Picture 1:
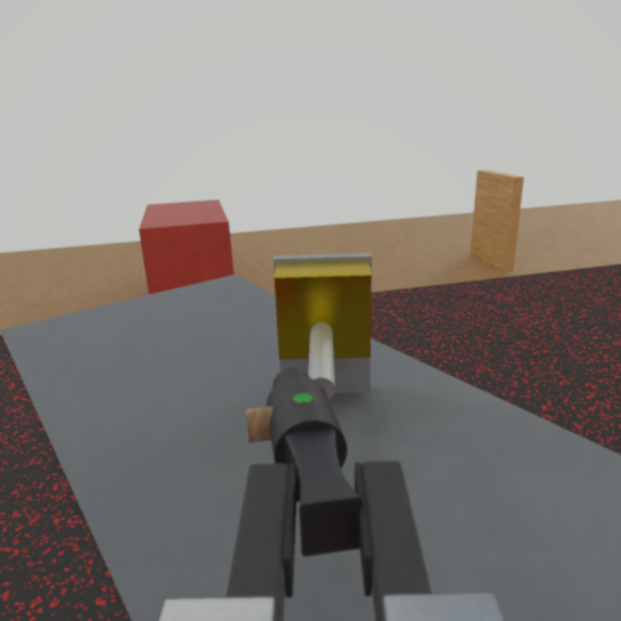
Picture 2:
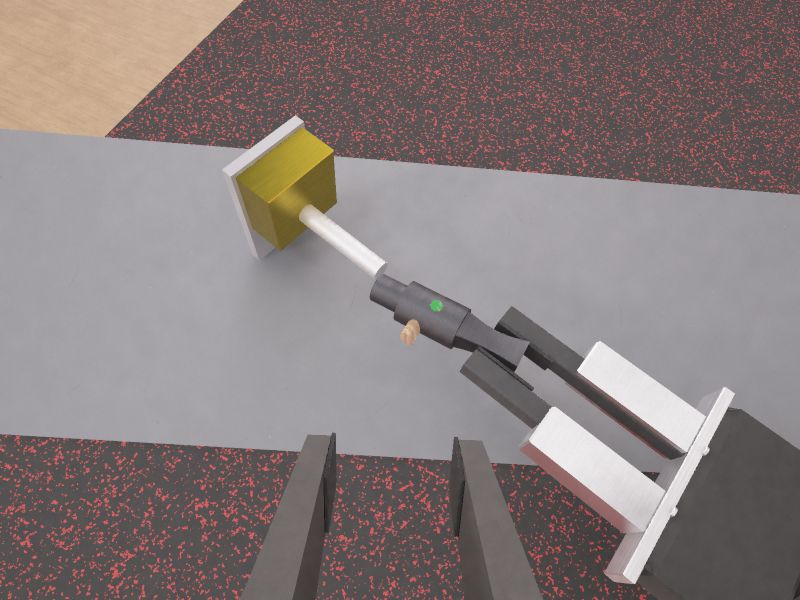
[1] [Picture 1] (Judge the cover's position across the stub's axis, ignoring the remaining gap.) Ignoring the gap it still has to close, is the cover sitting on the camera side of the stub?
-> Yes
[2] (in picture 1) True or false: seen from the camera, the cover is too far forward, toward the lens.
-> True
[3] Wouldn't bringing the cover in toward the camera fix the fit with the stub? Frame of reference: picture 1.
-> No
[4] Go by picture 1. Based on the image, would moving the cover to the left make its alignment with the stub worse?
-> Yes
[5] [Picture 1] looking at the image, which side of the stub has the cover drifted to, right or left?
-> left
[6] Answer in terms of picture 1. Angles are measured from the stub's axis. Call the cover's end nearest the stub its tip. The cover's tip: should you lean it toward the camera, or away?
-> toward
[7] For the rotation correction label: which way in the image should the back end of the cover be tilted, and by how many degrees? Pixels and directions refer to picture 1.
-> Left, 10°
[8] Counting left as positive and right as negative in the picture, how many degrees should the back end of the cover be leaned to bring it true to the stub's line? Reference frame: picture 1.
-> 10°
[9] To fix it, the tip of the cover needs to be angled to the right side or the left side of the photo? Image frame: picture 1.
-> It needs to be angled to the right side.
